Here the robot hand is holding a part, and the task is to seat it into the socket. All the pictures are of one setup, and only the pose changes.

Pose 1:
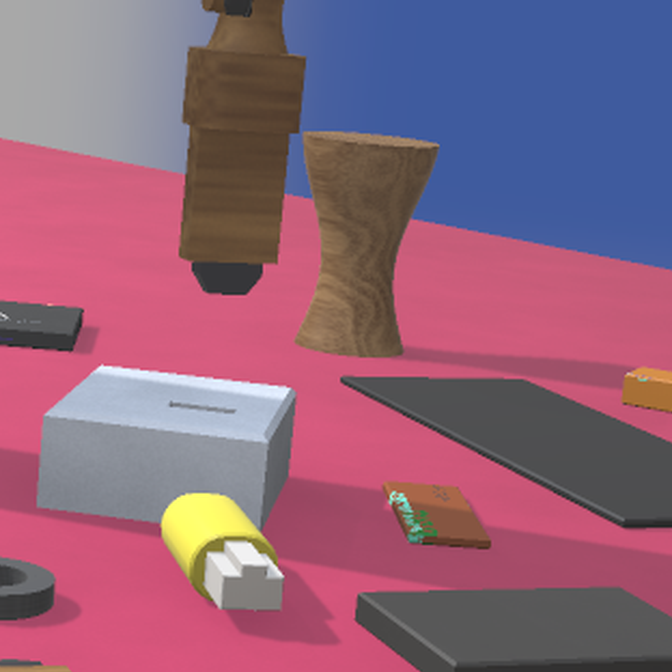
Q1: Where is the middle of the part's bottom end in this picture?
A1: [224, 293]

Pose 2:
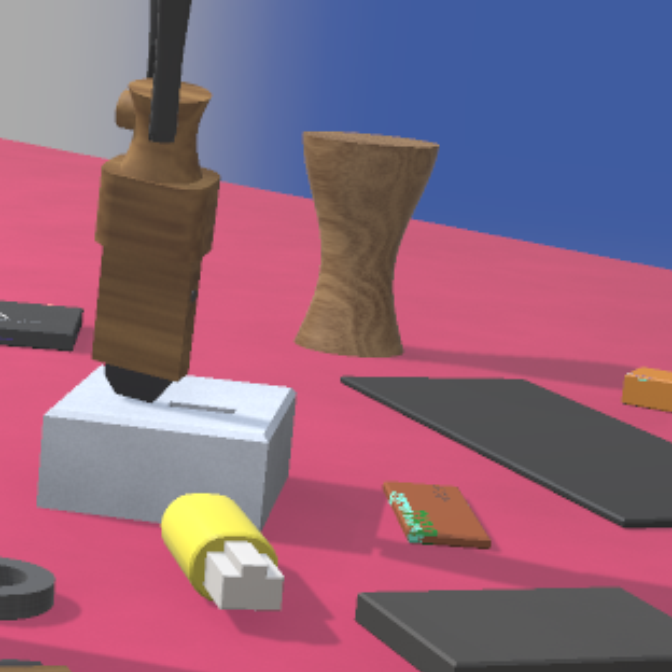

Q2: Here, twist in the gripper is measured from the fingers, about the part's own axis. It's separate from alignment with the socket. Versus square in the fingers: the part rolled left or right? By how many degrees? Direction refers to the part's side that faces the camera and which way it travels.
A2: Left, 25°

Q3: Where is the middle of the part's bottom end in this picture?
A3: [136, 396]

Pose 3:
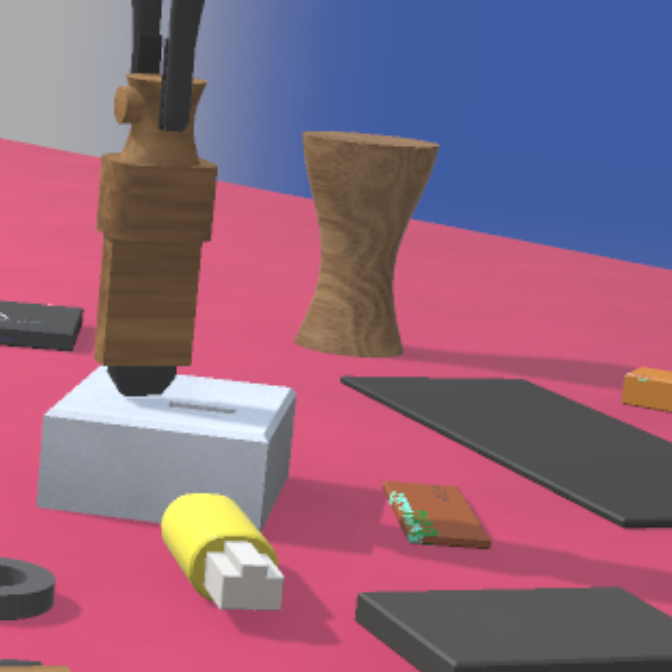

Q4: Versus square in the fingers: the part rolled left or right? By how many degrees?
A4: 0°

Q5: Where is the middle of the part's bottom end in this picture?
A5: [139, 393]

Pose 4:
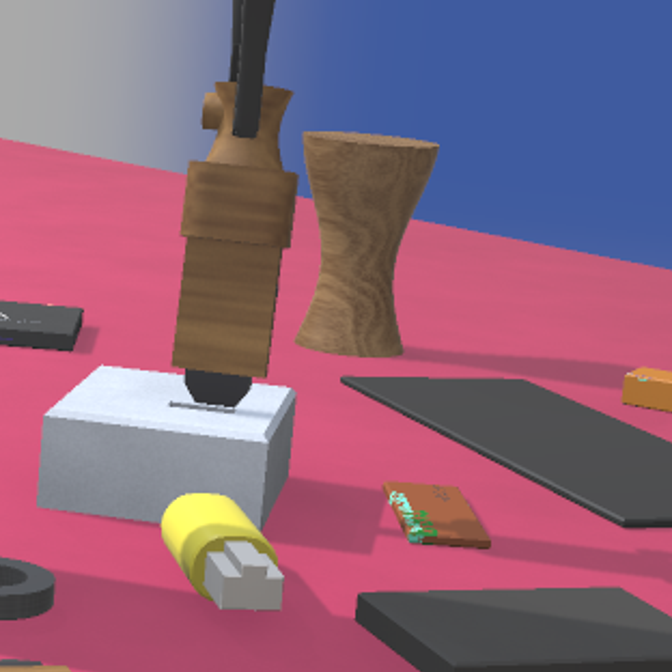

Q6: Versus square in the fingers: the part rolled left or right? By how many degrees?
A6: Left, 12°

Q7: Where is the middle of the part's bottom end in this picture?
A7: [215, 405]

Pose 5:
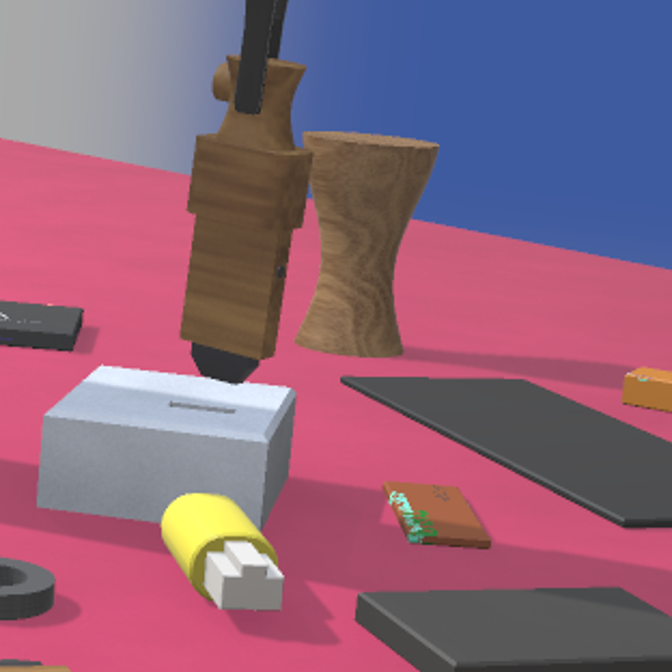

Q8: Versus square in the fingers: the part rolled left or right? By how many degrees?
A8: Left, 22°

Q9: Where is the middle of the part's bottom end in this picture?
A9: [222, 379]

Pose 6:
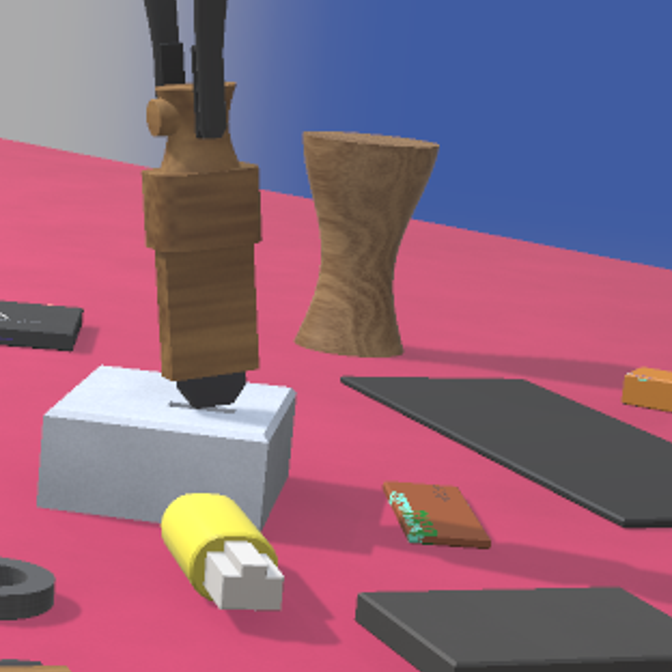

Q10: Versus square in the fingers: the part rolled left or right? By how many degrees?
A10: Left, 2°

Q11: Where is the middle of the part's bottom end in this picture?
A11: [212, 405]

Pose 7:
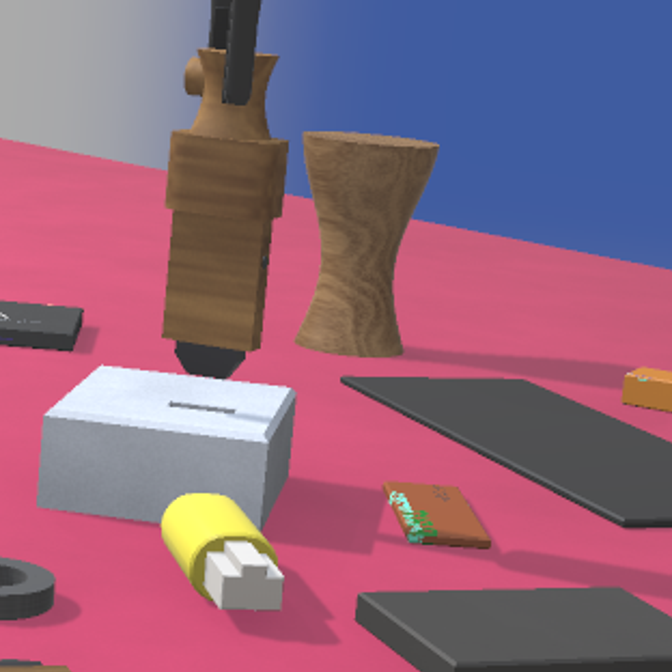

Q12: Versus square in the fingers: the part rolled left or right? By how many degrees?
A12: Left, 32°

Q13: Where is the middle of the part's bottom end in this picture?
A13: [208, 375]

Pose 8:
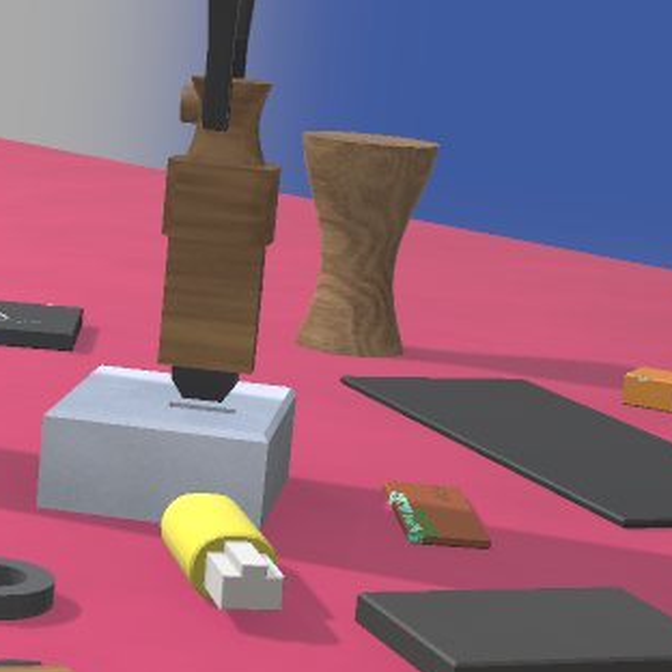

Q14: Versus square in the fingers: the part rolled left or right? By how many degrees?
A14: 0°

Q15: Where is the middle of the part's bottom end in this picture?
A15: [203, 398]
